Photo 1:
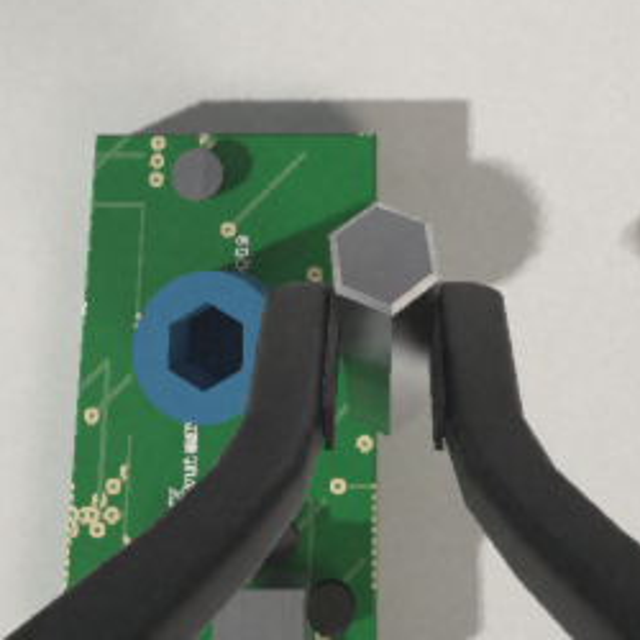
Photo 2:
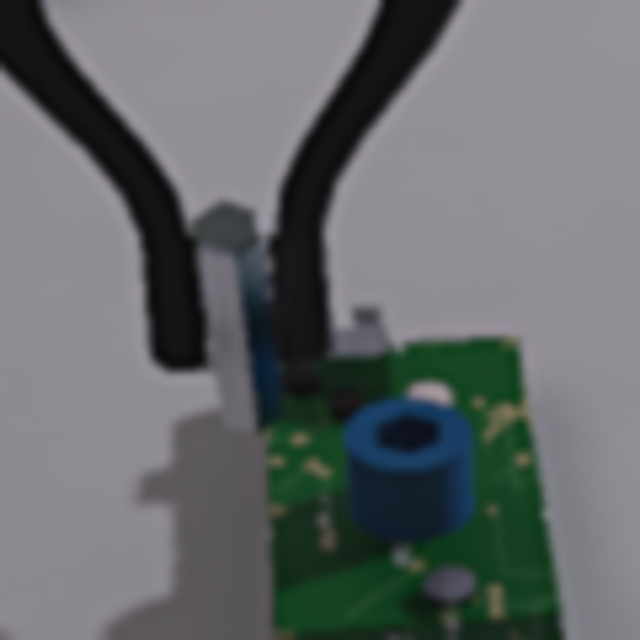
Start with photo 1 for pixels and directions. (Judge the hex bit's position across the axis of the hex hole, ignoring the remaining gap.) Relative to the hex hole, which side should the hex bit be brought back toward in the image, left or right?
Left
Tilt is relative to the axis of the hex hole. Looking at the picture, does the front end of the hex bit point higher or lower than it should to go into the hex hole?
lower
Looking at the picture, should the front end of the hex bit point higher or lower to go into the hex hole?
higher
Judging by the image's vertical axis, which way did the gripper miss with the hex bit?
Down
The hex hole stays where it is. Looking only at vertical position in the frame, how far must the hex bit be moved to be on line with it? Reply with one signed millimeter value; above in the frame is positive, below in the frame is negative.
+5.1 mm
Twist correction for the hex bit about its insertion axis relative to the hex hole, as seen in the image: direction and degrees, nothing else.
clockwise 8°
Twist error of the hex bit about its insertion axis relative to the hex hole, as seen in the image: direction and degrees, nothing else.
counterclockwise 8°
